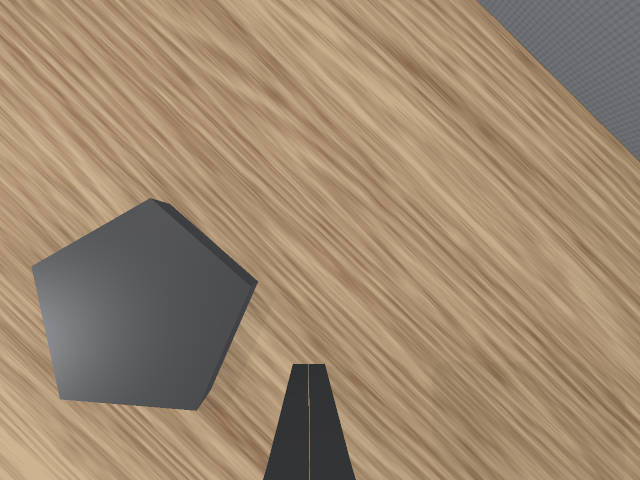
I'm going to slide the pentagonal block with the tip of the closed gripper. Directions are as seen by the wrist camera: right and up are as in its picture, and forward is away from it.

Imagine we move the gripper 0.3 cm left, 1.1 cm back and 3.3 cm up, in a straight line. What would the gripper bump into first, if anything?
Nothing

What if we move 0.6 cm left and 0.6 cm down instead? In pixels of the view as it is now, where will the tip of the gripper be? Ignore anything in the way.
[292, 388]

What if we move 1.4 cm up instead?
[308, 337]

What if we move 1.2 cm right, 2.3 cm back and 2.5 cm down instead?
[344, 471]

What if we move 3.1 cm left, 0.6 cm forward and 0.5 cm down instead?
[232, 379]
